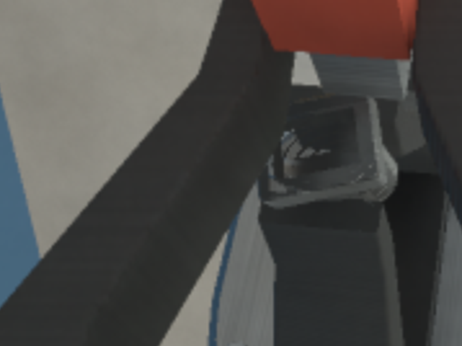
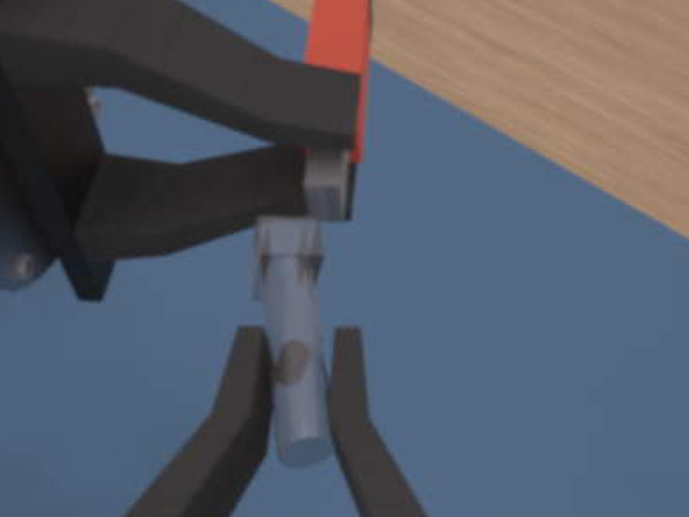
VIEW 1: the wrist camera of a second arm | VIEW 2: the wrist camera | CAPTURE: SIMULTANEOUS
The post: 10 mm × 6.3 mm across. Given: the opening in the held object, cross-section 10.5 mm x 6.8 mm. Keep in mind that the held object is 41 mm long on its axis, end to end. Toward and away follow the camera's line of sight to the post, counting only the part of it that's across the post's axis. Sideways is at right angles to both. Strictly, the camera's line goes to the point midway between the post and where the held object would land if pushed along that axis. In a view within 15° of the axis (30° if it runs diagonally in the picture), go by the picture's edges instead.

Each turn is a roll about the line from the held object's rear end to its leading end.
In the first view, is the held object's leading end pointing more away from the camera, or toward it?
Toward
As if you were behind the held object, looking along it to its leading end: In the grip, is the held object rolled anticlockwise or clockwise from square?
Clockwise
